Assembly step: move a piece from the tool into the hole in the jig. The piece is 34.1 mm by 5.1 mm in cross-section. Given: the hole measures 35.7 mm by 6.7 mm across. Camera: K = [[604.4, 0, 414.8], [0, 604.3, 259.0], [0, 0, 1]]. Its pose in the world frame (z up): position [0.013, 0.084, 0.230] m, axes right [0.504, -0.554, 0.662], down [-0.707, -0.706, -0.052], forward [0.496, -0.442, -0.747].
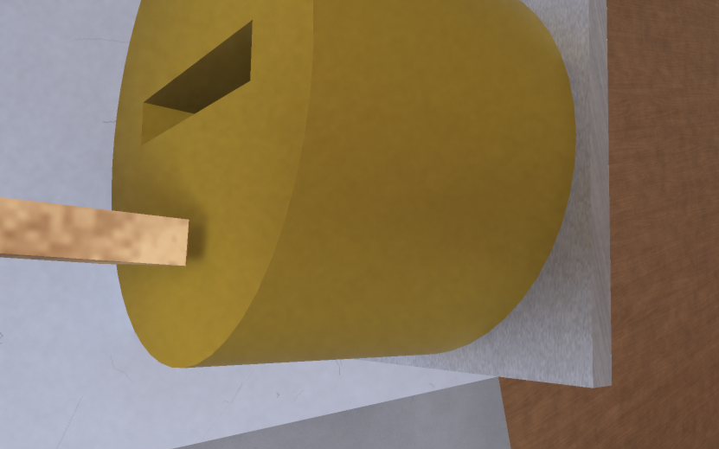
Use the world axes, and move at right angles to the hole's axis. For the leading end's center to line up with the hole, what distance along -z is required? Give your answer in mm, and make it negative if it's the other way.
-7.1

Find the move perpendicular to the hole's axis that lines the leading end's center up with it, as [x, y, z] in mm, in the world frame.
[14.5, 12.7, 7.1]

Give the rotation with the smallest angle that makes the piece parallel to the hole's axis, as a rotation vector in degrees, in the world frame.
[0, 0, 1]

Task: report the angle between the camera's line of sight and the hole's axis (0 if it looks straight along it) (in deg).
71 degrees

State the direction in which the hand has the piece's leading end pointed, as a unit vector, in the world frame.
[0.65, -0.76, 0.00]

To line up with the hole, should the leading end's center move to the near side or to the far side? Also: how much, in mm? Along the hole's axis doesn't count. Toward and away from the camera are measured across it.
Near side, 2.8 mm

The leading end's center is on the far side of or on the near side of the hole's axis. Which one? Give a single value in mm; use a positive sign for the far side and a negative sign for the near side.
2.8

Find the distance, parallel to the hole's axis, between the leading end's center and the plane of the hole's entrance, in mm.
2.7 mm

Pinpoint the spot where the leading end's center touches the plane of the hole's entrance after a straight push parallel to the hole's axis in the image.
(161, 246)

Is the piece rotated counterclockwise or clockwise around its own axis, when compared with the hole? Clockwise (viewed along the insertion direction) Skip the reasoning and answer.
Clockwise

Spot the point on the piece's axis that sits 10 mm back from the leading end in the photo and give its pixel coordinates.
(52, 237)

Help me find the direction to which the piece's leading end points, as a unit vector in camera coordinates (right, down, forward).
[0.75, 0.07, 0.66]

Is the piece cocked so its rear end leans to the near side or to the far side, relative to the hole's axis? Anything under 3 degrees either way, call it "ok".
ok

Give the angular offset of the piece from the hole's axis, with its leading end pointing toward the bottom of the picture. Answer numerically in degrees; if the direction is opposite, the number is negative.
1

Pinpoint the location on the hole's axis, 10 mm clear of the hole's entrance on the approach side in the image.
(102, 72)

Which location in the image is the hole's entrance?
(187, 93)

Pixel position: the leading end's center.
(139, 245)
